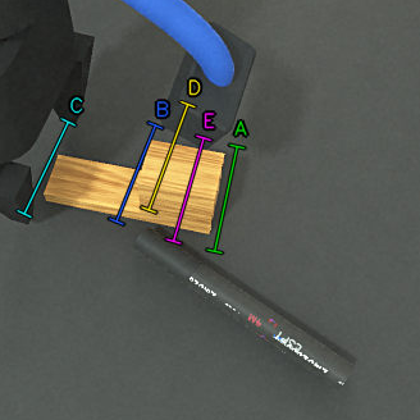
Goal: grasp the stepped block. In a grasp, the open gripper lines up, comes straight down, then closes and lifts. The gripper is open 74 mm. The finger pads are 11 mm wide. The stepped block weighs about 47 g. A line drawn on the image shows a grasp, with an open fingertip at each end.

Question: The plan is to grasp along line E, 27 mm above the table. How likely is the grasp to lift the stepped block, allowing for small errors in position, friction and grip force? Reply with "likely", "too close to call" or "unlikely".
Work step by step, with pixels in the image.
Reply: Open fingertips: (173, 241) and (203, 138)
Way in: clear.
The fingers overlap it by 18 mm from their tips.
Width at the pads: 30 mm
Once gripped, the pads press on it head-on.
Weight: about 47 g
Center of mass: (161, 188), 17 mm horizontally from the middle of where it's gripped
The pads can hold that.
Answer: likely
